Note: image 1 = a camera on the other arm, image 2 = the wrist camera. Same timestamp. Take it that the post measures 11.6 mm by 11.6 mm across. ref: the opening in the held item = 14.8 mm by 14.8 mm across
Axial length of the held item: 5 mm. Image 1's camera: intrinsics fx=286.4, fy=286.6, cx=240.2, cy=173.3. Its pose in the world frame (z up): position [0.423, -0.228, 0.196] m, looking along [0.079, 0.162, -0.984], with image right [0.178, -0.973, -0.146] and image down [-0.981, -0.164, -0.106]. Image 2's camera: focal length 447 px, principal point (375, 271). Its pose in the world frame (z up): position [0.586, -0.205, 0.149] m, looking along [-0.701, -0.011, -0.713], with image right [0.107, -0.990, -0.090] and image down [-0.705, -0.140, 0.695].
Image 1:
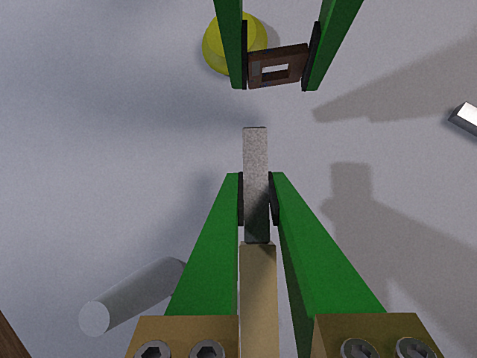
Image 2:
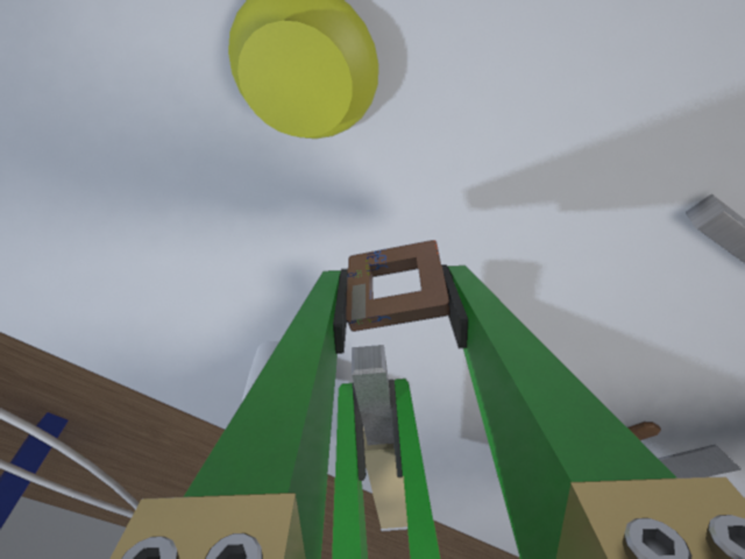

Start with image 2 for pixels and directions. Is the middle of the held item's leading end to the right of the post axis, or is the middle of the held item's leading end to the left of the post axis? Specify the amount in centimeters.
1.2 cm right
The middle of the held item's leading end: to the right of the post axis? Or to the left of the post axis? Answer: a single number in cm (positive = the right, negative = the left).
1.2
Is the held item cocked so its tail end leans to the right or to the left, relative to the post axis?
Left
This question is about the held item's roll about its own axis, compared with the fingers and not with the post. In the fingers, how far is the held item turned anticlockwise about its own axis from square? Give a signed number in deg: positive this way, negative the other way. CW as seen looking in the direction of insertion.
0
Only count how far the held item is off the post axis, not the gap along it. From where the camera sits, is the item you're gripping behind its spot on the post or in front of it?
Behind
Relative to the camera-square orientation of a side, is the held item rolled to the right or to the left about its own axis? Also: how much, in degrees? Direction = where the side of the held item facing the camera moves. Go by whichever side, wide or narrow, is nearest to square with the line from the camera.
7 degrees left
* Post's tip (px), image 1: (254, 129)
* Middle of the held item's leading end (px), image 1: (276, 73)
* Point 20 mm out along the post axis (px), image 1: (253, 90)
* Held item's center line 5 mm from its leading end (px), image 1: (274, 64)
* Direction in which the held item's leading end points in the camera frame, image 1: [0.15, 0.98, -0.16]
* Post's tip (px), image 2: (368, 357)
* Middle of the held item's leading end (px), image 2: (397, 289)
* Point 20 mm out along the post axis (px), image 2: (361, 319)
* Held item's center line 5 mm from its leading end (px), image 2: (393, 277)
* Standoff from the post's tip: 3.0 cm
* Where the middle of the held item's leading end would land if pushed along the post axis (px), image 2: (402, 348)
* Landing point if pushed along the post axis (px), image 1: (278, 130)
